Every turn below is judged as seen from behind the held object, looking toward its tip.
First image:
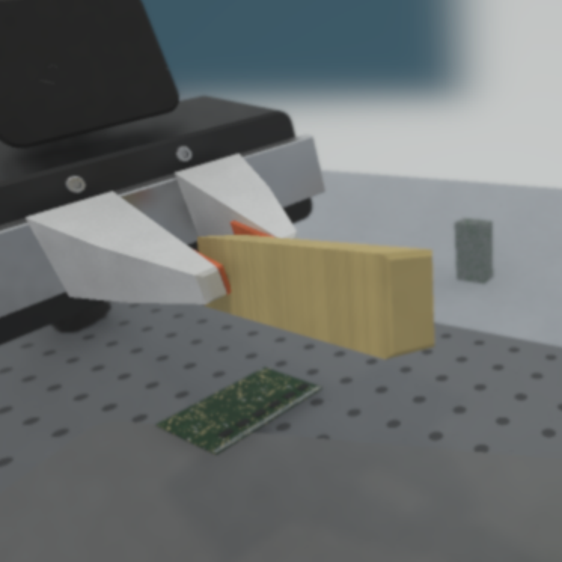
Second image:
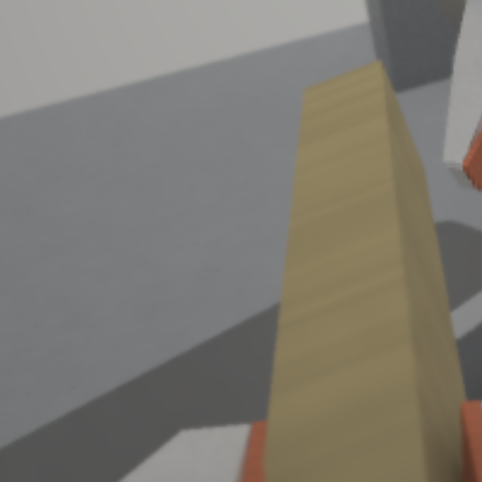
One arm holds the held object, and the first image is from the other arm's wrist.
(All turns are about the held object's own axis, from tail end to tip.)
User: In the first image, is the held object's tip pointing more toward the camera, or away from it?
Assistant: toward

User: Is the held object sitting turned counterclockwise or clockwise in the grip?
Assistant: counterclockwise

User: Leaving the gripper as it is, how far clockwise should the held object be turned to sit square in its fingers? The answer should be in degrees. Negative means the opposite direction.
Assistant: 19

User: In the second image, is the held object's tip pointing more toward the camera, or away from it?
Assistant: away
